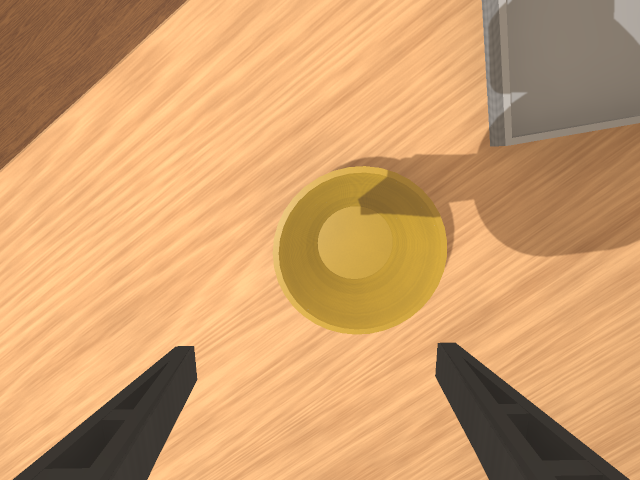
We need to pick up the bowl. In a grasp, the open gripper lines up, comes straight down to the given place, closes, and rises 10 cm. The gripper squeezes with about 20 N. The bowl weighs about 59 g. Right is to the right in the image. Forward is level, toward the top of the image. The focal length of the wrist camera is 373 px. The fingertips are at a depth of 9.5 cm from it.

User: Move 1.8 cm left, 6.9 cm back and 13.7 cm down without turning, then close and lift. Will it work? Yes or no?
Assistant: No

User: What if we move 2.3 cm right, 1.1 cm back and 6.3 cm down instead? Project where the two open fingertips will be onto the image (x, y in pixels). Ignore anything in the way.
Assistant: [298, 303] and [441, 301]

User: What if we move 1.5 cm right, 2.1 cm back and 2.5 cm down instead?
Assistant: [269, 376] and [452, 374]
